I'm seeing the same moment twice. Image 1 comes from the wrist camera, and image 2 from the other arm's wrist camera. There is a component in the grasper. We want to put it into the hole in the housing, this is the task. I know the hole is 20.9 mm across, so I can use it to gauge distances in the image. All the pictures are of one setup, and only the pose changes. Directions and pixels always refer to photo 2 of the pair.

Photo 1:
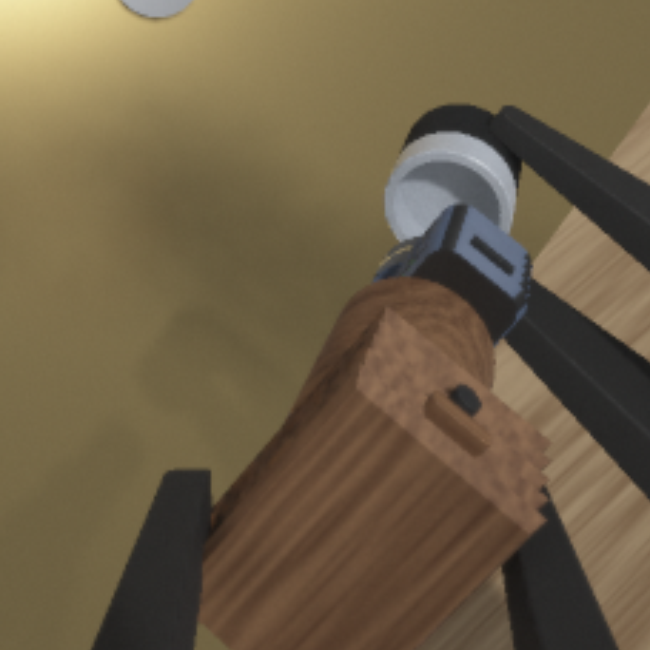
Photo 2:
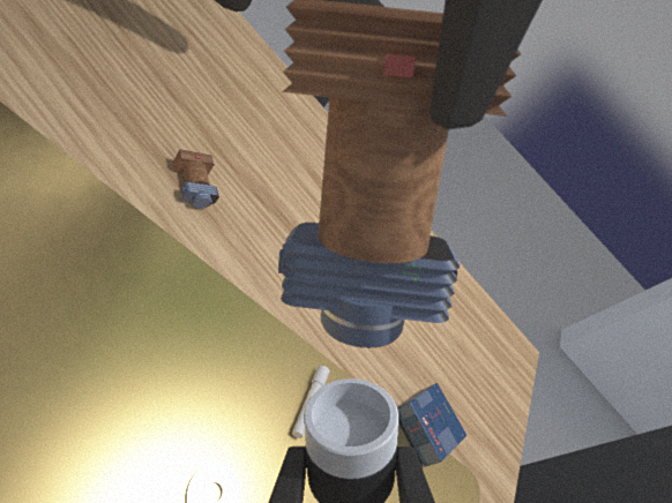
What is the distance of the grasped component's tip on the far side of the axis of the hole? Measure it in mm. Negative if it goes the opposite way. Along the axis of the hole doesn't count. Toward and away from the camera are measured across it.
-1
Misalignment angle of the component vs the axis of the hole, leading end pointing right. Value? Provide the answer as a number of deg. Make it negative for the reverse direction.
-6.2
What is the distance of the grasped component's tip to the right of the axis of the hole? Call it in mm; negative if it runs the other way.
3
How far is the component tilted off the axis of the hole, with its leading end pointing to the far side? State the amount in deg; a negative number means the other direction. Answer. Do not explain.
-3.8
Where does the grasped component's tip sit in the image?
(361, 324)

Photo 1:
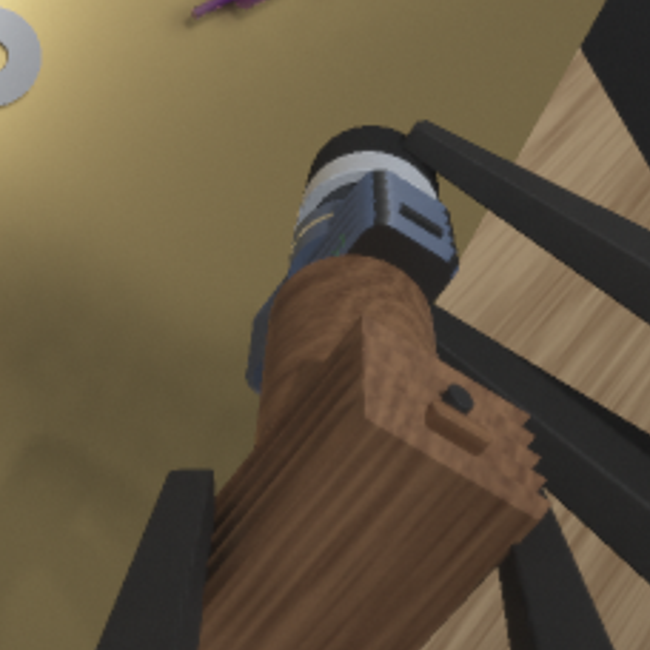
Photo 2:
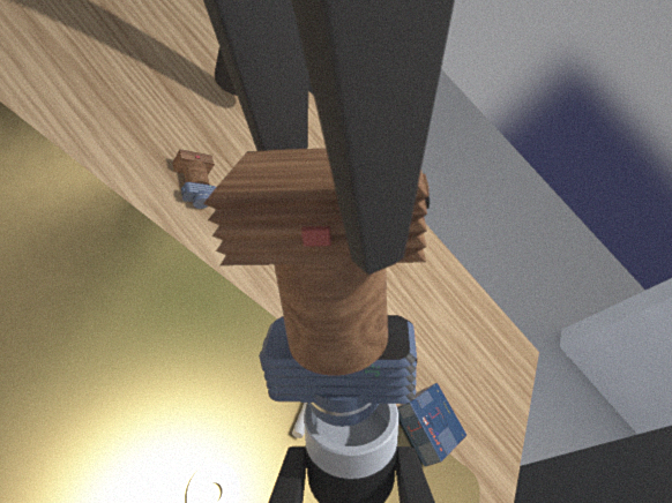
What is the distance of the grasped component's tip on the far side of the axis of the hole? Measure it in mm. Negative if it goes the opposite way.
2
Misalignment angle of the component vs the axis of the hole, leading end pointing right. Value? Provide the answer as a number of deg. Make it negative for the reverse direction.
3.5
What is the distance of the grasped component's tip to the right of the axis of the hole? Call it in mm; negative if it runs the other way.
-2
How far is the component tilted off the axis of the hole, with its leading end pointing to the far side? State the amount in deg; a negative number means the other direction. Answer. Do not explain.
6.2
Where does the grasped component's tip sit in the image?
(344, 395)

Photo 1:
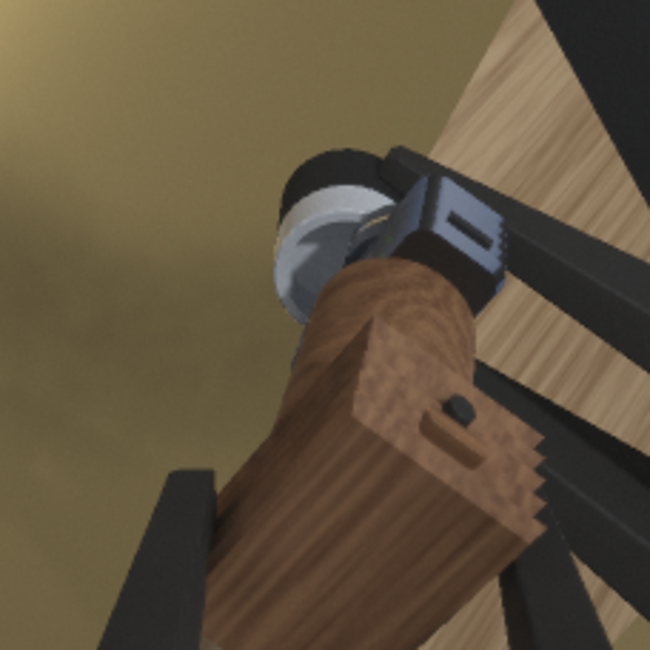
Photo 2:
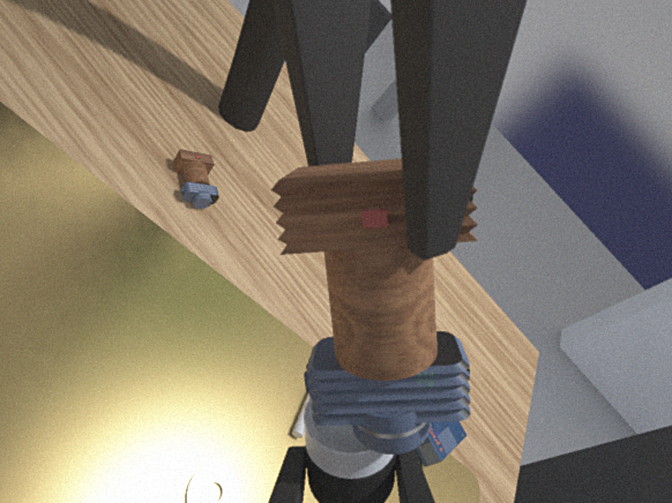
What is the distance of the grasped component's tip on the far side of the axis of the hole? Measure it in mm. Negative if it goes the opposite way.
-5
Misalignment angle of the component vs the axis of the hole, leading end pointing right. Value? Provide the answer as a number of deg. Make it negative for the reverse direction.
5.5
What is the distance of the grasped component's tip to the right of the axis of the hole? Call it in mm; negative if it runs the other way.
10
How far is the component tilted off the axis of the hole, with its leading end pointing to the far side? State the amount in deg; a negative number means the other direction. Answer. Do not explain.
-8.1
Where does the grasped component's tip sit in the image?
(391, 425)

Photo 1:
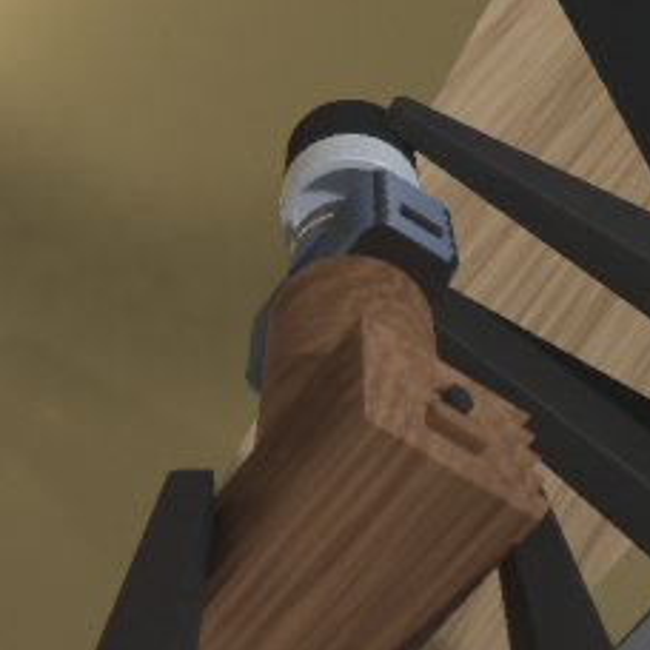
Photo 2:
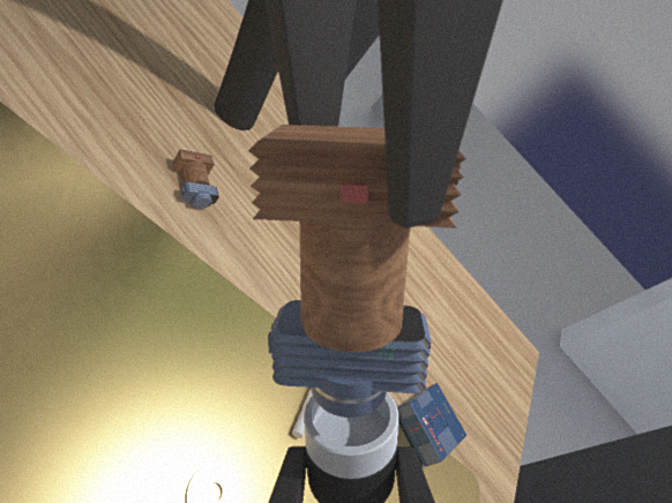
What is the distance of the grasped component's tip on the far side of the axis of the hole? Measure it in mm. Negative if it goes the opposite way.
0
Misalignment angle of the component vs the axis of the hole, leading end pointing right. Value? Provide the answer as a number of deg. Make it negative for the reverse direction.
-1.9
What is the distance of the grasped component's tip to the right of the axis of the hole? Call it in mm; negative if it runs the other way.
-1
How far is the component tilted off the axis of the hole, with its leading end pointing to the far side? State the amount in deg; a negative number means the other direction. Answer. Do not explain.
-1.2
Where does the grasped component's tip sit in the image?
(348, 389)

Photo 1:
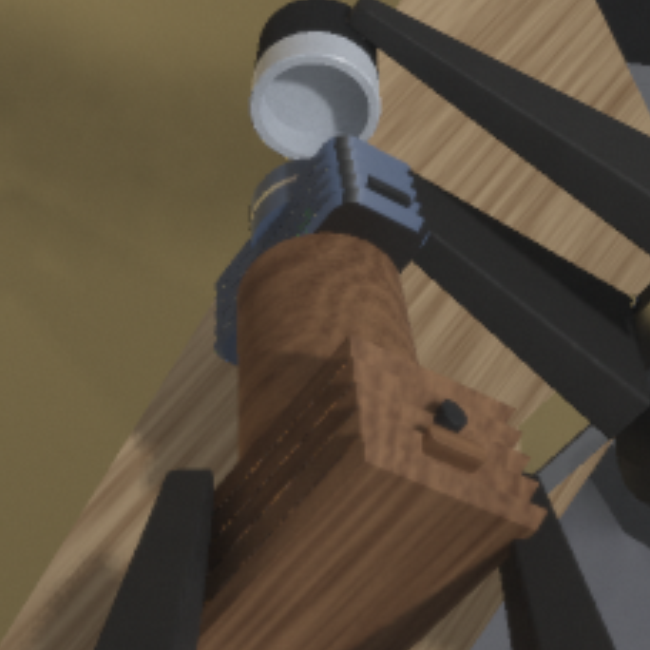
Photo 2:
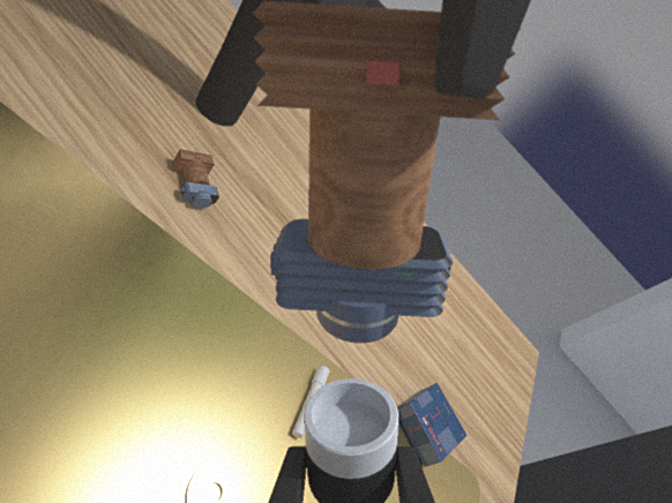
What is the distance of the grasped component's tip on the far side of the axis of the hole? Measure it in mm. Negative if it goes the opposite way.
1
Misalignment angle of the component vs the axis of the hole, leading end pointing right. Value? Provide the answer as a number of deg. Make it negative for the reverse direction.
-3.6
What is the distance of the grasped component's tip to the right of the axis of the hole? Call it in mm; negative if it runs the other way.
2
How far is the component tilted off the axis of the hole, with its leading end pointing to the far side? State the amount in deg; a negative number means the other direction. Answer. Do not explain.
4.9
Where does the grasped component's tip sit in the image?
(357, 315)

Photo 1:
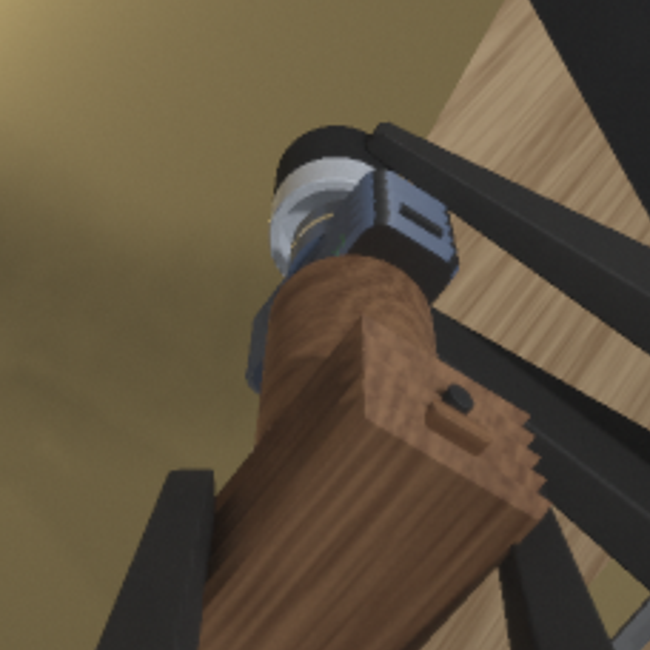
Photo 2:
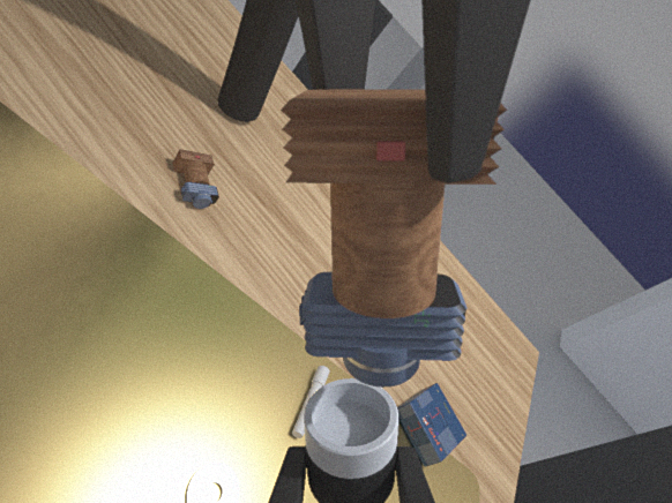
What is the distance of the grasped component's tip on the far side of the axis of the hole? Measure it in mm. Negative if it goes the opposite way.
2
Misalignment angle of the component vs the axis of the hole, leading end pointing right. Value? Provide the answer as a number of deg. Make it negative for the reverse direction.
0.0
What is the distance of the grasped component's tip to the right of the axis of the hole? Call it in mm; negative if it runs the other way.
8
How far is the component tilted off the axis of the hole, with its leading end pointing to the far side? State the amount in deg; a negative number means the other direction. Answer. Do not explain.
0.0
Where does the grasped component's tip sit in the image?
(381, 360)
